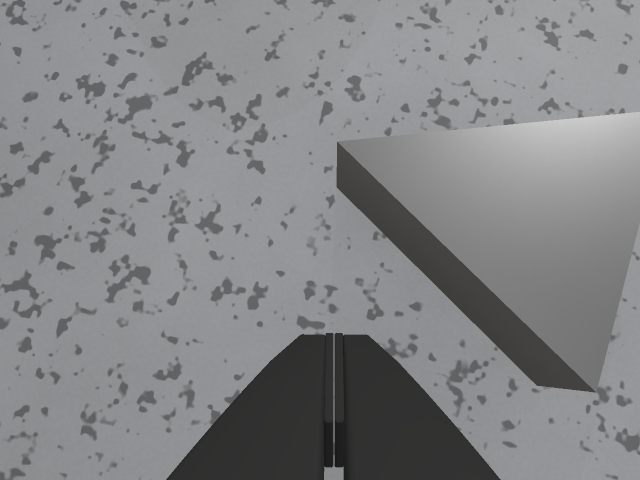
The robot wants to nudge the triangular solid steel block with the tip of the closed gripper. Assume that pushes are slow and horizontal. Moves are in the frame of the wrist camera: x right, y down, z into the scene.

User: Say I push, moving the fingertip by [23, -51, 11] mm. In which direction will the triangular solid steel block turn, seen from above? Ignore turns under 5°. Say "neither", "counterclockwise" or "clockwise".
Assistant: clockwise
